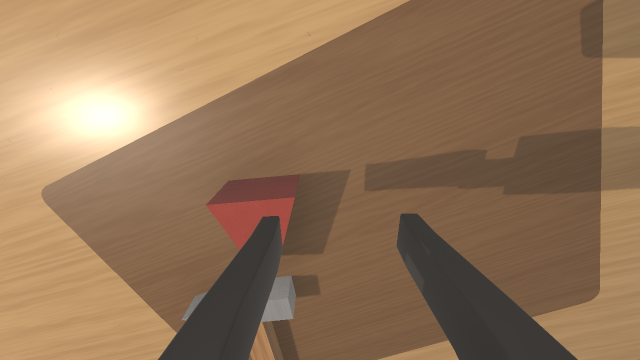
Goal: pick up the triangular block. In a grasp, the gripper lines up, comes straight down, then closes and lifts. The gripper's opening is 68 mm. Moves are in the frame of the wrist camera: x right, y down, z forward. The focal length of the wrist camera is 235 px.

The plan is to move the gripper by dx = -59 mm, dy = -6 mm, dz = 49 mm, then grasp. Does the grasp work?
Yes.

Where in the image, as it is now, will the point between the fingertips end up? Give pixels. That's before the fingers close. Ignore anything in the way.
(259, 210)

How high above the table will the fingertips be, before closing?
22 mm

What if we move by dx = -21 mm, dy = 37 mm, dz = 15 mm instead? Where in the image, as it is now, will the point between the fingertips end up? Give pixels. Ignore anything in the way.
(305, 284)
